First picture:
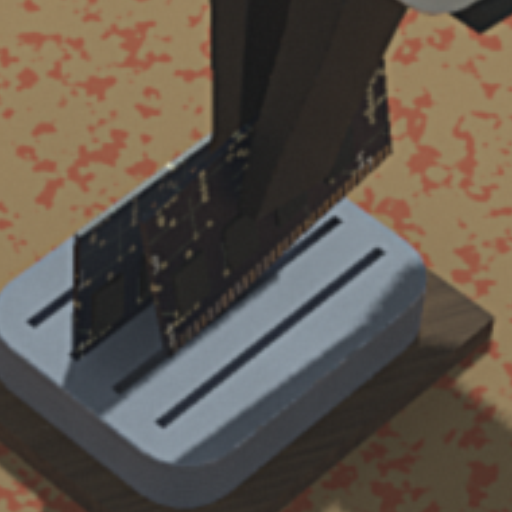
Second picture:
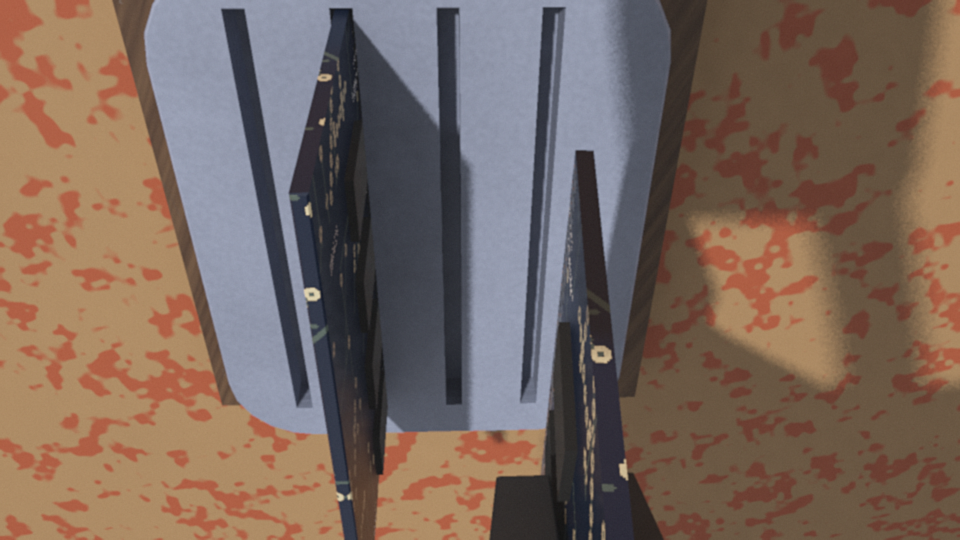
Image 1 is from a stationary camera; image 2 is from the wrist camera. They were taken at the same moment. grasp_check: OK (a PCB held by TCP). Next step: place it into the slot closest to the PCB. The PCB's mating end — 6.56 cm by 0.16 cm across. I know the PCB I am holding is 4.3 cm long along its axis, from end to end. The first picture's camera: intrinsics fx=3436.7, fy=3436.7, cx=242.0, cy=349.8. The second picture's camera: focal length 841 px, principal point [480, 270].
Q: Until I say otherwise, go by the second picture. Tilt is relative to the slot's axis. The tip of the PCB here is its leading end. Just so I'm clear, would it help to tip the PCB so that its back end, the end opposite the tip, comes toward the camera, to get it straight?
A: Yes

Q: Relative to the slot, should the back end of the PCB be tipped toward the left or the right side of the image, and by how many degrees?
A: Toward the right side, 5 degrees

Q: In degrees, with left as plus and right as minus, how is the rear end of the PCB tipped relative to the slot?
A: +5°

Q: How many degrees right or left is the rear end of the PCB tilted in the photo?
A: 5° left.
